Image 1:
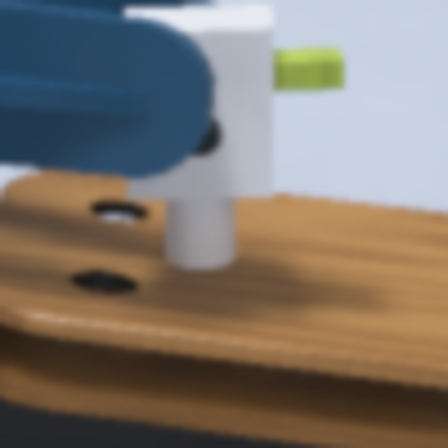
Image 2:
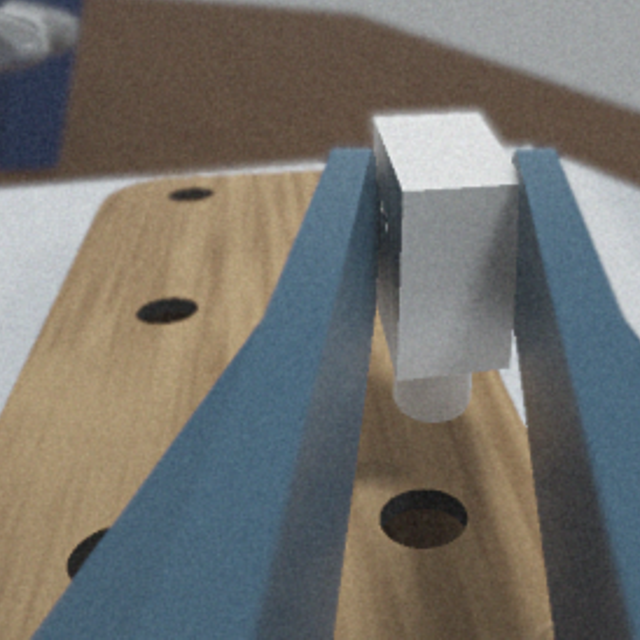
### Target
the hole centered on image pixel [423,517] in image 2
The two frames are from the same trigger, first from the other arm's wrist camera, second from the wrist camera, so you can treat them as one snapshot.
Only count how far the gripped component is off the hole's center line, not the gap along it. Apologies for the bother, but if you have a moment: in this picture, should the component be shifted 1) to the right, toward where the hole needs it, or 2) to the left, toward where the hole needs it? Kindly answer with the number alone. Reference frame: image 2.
2

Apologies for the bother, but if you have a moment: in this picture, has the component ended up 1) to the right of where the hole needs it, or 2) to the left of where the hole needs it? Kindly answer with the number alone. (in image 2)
1

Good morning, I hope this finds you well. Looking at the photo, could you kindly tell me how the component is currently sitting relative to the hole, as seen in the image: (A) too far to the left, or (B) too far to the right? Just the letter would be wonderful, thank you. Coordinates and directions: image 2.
B

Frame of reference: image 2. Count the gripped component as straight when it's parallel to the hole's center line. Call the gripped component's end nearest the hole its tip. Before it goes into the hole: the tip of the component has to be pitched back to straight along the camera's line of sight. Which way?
Toward the lens

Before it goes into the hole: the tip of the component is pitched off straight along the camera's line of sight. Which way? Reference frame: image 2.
Away from the lens

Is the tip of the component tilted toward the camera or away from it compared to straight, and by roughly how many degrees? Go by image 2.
Away from the camera, 8°

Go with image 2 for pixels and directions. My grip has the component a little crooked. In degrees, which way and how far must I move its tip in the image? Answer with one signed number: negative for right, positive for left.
-2°

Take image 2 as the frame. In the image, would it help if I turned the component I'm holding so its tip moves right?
Yes

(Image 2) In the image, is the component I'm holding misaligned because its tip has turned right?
No

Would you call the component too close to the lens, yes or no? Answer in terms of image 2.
No

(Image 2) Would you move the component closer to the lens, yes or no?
Yes

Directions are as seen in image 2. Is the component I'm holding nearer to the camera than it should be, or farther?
It's farther than it should be.
